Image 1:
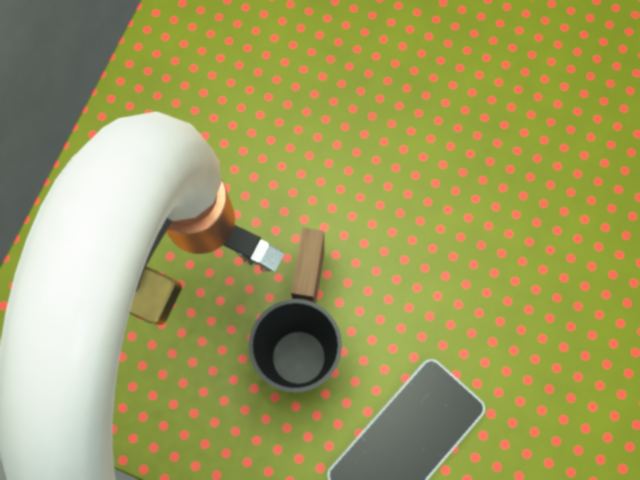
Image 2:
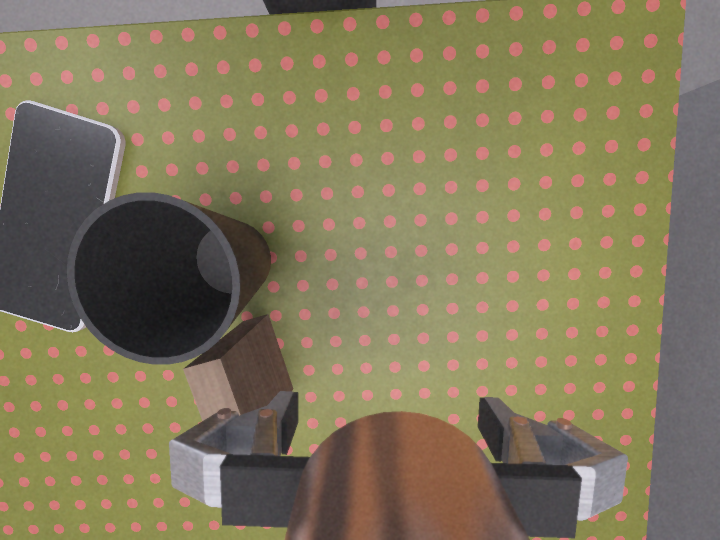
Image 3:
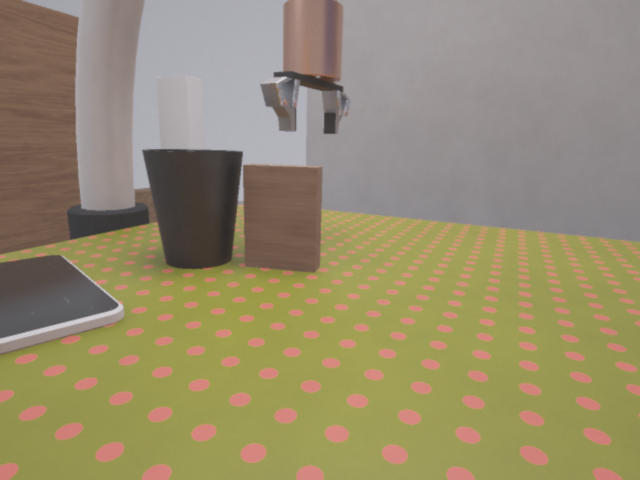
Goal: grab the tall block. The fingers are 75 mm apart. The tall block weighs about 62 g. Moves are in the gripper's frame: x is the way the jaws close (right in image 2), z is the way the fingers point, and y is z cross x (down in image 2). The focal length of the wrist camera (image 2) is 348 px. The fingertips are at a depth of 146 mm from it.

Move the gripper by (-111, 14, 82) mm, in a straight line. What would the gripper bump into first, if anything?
The tall block

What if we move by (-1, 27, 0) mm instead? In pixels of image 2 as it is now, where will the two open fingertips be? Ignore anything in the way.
(297, 465) and (472, 470)

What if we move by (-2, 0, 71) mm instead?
(318, 346) and (439, 349)

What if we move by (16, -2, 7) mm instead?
(338, 393) and (510, 398)

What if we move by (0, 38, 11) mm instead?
(304, 470) and (465, 476)
